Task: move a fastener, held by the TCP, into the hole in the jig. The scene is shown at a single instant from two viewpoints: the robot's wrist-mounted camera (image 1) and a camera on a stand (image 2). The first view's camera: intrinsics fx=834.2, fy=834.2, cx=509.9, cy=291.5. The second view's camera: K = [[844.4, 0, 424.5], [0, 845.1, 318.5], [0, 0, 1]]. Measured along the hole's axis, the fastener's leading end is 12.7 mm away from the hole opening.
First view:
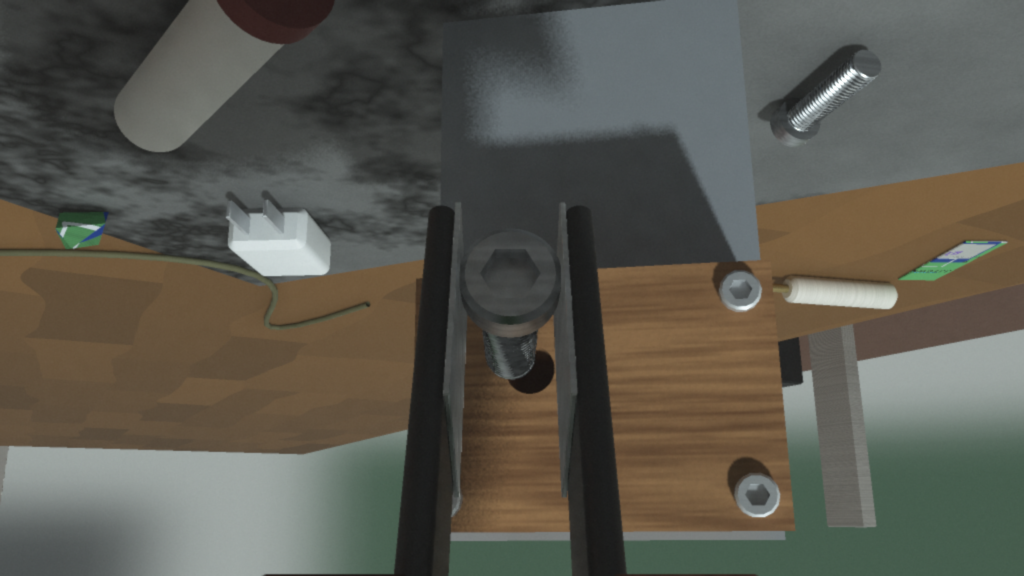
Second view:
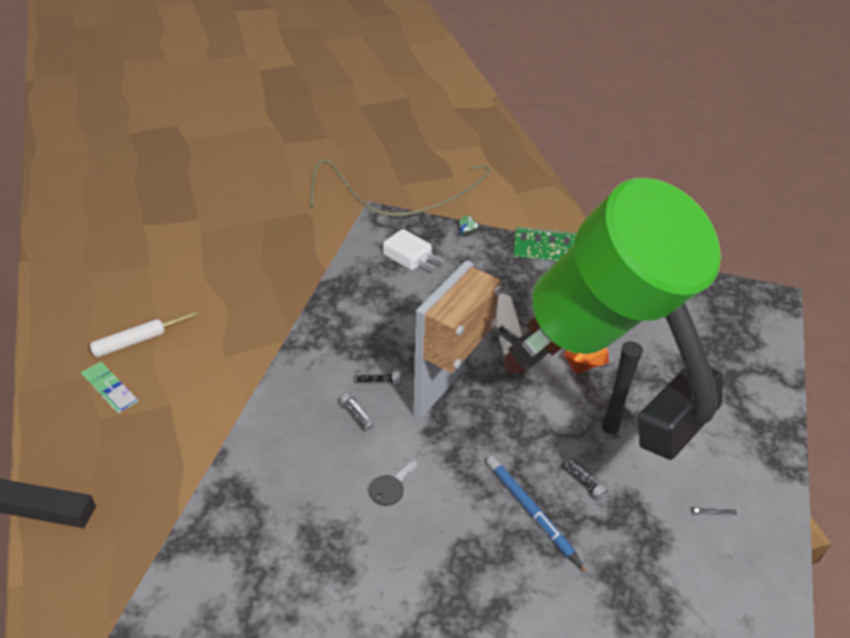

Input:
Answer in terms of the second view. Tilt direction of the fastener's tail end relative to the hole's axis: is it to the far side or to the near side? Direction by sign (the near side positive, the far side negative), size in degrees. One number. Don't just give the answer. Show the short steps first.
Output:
If it were straight, the fastener would be seen about 72° from end-on
It's seen about 70° from end-on
Its tail end leans 72 - 70 = 2° to the near side, so its tip points to the far side
Answer: 2
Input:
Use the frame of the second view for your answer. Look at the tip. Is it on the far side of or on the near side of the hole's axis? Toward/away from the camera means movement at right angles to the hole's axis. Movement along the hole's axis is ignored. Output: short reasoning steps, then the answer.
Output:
The second view: tip at (499, 328), hole at (483, 322)
The first view: tip at (510, 355), hole at (530, 369)
Let g be the gap along the axis, d the offset away from the second view's camera, and s the offset downward in the second view
s ≈ -1.0 mm
In the second view it looks 12.3 mm out along the axis: 0.95 g + 0.33 d = 12.3
In the first view it looks 3.6 mm out along the axis: 0.22 g + 0.97 d + 0.08 s = 3.6
Solving: g = 12.6 mm, d = 0.9 mm
Answer: Far side
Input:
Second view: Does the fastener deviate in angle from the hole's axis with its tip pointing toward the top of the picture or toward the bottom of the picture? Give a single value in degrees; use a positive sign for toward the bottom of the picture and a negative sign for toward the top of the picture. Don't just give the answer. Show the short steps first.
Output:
Tip at (499, 328)
10 mm back along its center line: (509, 336)
If it were straight, that would be at (511, 334)
The difference has a component of 2.5 px toward the bottom of the picture
At about 1.38 px/mm, that's 2.5 / 1.38 = 1.8 mm
Its tail end leans asin(1.8 / 10) = 10° that way, so its tip points toward the top of the picture
Answer: -10
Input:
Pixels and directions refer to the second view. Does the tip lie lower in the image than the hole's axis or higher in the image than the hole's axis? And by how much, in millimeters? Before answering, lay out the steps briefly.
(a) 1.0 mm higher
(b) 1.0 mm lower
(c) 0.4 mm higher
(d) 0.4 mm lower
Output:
Tip at (499, 328), hole at (483, 322)
Gap along the axis ≈ 12.7 mm
Pushed straight in, it lands at (484, 321)
Its miss has a component of 1.3 px toward the top of the picture
Scale that way ≈ 1.36 px/mm
Offset = 1.3 / 1.36 = 1.0 mm
Answer: a
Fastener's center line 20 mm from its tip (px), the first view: (510, 314)
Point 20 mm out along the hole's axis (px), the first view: (511, 346)
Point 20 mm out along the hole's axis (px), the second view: (507, 333)
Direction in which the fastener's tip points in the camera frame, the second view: [-0.72, -0.55, 0.41]
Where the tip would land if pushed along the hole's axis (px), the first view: (522, 369)
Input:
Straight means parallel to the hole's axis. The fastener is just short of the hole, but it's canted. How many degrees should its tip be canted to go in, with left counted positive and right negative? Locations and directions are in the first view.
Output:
-9°
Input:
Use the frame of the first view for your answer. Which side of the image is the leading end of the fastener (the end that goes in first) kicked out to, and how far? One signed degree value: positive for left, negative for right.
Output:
9°
